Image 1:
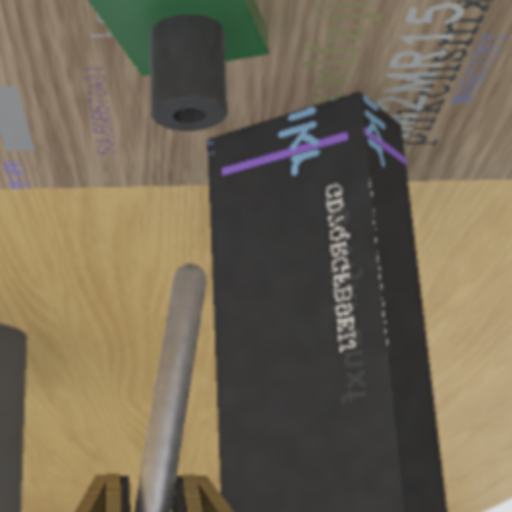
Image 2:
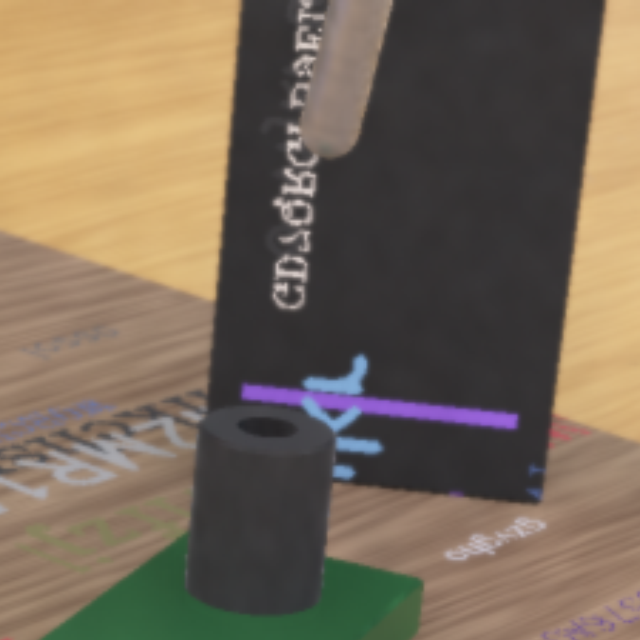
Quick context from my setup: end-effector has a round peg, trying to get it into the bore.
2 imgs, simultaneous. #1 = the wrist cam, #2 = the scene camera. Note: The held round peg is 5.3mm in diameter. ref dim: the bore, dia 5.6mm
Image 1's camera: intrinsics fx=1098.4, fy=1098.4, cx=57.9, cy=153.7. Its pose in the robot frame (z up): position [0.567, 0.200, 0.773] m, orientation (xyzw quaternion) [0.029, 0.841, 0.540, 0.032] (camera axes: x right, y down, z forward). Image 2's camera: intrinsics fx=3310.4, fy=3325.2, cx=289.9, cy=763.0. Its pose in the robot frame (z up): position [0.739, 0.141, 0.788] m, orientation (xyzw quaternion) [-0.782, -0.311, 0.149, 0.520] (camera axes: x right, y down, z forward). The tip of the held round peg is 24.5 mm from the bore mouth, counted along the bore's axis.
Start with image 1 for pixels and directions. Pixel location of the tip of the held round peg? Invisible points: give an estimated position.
[192, 264]
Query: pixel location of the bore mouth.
[189, 115]
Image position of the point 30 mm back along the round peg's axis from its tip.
[162, 452]
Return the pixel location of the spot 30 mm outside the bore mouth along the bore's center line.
[194, 289]
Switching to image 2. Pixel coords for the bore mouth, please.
[267, 427]
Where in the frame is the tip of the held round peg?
[322, 154]
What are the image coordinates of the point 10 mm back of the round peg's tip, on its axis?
[349, 48]
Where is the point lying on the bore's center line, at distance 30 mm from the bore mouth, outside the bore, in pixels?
[298, 98]
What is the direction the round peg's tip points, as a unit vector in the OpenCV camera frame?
[-0.23, 0.83, 0.51]
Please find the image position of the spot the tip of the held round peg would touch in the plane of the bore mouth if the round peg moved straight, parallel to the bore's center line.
[297, 418]
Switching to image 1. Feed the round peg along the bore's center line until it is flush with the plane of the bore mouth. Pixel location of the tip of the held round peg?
[188, 126]
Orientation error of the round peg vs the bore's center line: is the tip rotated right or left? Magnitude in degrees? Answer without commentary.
Right, 10°
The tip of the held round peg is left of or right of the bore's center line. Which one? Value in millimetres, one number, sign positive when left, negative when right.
0.2
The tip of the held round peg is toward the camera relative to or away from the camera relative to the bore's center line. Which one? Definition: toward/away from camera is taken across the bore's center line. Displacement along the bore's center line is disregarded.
Away
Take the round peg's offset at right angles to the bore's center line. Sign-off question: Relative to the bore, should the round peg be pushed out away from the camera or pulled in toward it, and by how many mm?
In toward the camera, 4.1 mm
